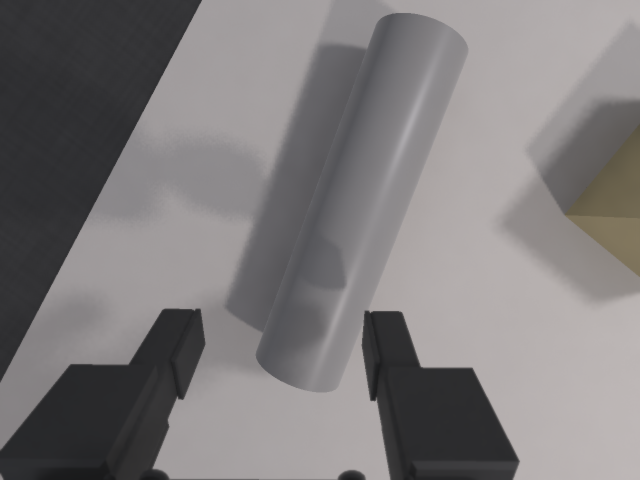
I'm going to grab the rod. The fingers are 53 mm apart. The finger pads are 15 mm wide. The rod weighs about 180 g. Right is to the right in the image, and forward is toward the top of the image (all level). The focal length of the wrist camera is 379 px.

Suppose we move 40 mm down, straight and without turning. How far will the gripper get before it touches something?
About 29 mm
